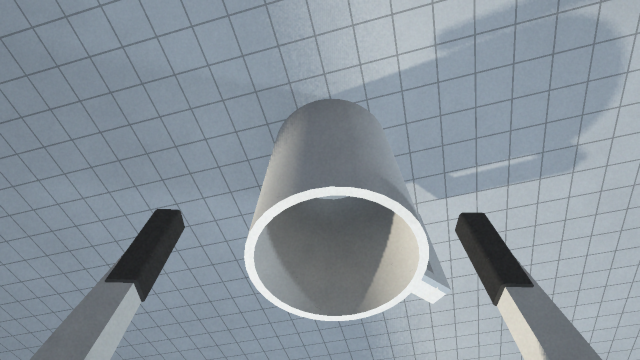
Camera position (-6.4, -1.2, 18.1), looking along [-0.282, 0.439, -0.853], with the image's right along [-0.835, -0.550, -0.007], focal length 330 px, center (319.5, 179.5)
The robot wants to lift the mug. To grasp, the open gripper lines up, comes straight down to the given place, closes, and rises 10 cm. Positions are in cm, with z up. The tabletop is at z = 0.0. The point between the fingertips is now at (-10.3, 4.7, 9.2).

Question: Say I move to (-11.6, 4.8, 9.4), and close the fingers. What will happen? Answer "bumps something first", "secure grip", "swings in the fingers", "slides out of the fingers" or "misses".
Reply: misses

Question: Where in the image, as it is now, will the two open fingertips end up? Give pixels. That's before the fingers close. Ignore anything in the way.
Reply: (218, 240) and (485, 243)

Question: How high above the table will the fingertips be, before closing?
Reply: 9.4 cm

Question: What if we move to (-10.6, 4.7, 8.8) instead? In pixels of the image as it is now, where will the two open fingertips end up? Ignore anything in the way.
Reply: (197, 216) and (460, 219)

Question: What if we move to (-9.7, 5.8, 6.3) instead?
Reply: (185, 188) and (403, 190)

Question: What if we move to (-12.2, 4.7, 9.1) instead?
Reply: (236, 240) and (494, 243)

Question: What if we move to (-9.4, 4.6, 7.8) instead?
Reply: (176, 183) and (428, 186)

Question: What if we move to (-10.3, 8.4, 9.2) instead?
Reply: (148, 280) and (387, 283)

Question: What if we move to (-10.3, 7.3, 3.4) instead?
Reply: (204, 183) and (381, 185)

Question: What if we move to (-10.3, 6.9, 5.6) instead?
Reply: (194, 201) and (394, 203)

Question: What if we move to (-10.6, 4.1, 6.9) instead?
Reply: (217, 177) and (452, 179)
